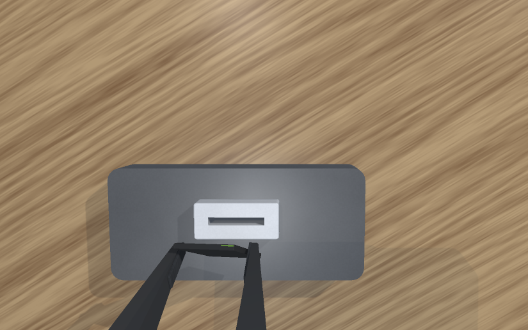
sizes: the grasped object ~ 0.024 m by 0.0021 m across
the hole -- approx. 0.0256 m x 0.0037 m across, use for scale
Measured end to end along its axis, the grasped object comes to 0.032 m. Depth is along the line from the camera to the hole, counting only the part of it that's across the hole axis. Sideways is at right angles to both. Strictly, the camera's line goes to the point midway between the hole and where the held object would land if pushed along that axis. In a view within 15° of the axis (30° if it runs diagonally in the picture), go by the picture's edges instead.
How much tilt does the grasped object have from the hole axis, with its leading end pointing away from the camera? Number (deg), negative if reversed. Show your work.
Leading end at [235, 255]
30 mm back along its center line: [205, 247]
If it were straight, that would be at [222, 286]
The difference has a component of 23.7 px nearer to the camera
At about 2.65 px/mm, that's 23.7 / 2.65 = 8.9 mm
Its back end leans asin(8.9 / 30) = 17° that way, so its leading end points further from the camera
Answer: +17

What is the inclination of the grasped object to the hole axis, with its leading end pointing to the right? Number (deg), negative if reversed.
+23

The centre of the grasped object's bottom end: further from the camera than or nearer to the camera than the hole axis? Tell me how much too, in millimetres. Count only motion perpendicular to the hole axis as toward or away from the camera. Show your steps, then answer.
Leading end at [235, 255], hole at [236, 221]
Gap along the axis ≈ 5.1 mm
Pushed straight in, it lands at [237, 250]
Its miss has a component of 26.1 px further from the camera
Scale that way ≈ 2.14 px/mm
Offset = 26.1 / 2.14 = 12.2 mm
Answer: 12.2 mm further

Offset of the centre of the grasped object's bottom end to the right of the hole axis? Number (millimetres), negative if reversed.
+6.2
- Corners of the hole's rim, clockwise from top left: [208, 217], [264, 217], [264, 225], [208, 225]
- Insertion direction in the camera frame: [0.00, -0.07, 1.00]
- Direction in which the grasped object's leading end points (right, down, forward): [0.22, 0.37, 0.90]
